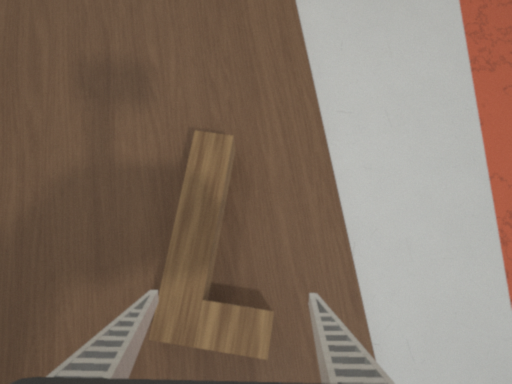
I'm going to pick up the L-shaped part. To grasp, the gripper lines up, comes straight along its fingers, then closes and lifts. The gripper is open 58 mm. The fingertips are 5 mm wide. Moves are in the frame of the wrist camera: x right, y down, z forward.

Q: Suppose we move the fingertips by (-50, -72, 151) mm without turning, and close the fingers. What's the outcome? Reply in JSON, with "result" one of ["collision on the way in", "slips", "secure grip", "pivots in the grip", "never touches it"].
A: {"result": "collision on the way in"}

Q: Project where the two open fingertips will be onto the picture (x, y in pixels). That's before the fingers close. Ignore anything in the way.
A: (144, 150) and (218, 151)
